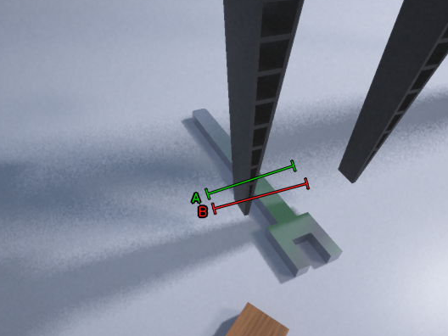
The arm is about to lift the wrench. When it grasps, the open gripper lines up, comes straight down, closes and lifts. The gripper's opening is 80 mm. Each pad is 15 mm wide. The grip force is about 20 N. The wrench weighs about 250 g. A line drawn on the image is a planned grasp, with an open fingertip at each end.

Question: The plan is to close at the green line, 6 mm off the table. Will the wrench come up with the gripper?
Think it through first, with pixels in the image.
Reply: Open fingertips: (207, 194) and (293, 165)
Way in: clear.
The fingers overlap it by 4 mm from their tips.
Width at the pads: 15 mm
Once gripped, the pads press on it head-on.
Weight: about 250 g
Center of mass: (250, 179), 2 mm horizontally from the middle of where it's gripped
The pads can hold that.
Answer: Yes.
